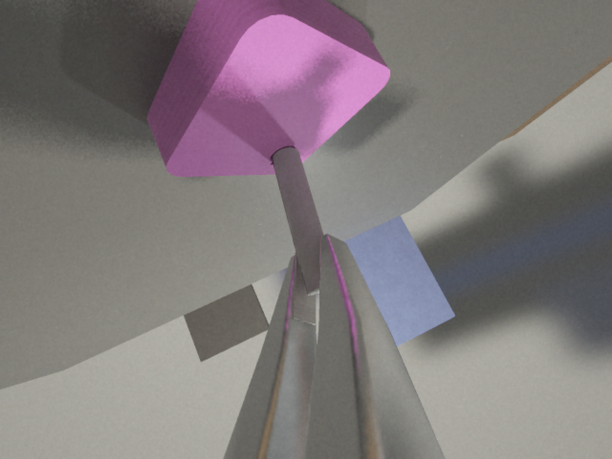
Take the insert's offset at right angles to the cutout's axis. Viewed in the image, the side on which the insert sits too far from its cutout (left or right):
Right
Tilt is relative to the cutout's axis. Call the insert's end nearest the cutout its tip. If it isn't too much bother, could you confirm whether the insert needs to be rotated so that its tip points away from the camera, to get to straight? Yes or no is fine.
No
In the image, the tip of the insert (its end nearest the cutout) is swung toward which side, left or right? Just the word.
right
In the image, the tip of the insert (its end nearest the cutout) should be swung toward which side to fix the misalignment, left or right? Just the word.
left
